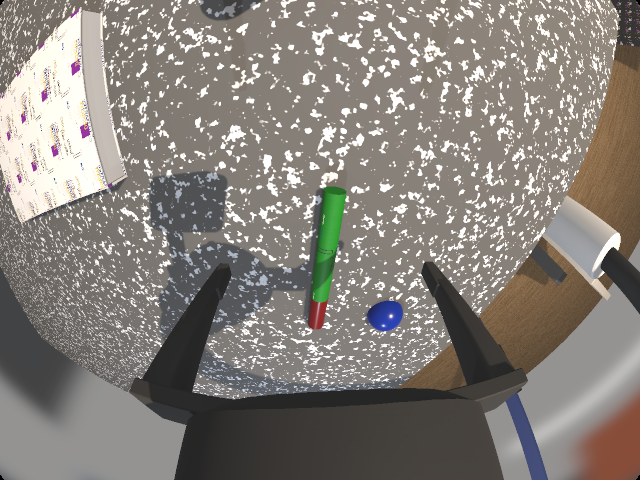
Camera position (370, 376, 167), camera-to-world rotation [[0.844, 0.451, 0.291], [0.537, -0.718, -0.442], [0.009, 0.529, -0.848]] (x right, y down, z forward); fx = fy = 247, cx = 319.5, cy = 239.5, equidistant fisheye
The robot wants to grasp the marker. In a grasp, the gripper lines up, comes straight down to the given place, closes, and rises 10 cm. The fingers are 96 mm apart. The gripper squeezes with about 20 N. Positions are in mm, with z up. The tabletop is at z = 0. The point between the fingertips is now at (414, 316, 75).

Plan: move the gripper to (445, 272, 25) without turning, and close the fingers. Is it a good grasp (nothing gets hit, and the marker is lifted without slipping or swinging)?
No.

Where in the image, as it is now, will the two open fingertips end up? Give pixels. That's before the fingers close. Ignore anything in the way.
(265, 283) and (387, 282)
